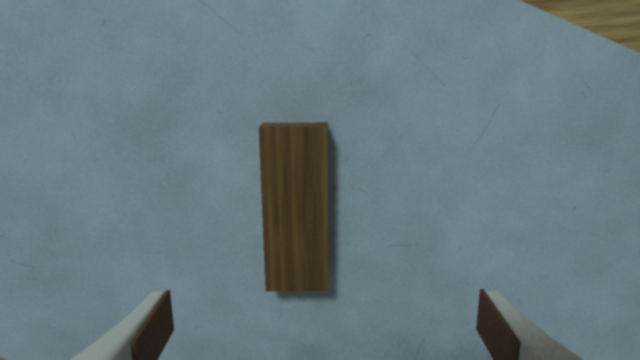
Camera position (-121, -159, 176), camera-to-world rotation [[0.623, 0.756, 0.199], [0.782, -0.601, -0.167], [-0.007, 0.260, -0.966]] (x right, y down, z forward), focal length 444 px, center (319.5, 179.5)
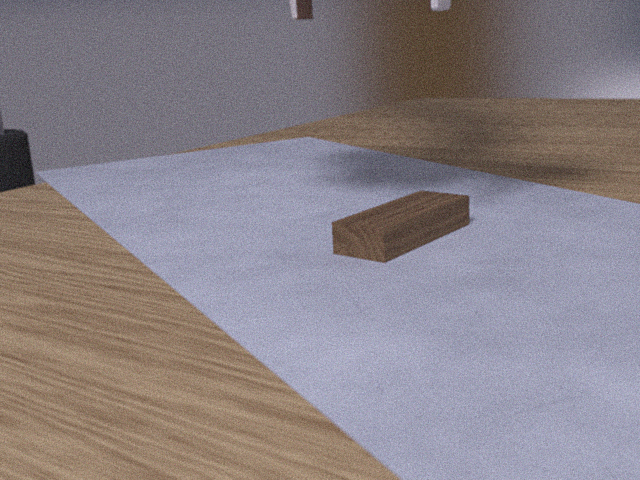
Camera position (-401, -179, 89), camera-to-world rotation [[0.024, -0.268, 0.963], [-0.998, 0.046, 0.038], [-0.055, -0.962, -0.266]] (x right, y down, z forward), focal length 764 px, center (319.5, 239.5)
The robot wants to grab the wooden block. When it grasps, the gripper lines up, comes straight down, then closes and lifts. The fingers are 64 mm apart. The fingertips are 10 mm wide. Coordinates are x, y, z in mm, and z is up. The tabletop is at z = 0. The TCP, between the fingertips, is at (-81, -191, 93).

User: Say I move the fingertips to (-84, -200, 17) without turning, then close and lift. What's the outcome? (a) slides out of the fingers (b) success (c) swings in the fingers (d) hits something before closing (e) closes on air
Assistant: e
